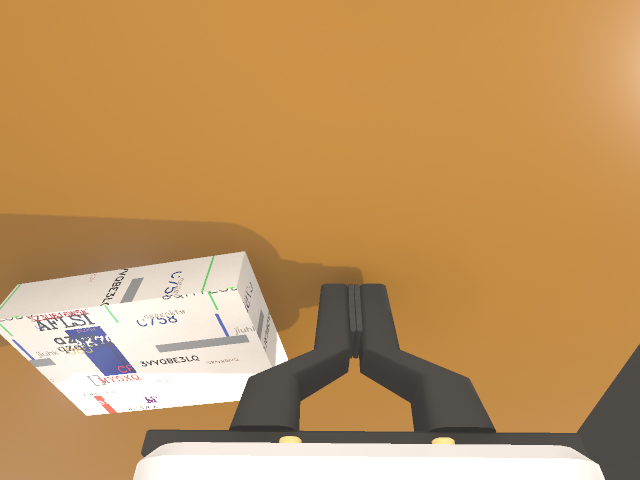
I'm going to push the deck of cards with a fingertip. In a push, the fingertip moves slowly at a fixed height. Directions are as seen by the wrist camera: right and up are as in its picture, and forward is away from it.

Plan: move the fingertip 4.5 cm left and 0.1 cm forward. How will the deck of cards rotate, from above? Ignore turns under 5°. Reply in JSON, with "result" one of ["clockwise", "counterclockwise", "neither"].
{"result": "counterclockwise"}

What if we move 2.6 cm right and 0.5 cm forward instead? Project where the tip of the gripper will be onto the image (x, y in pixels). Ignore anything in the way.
[424, 297]
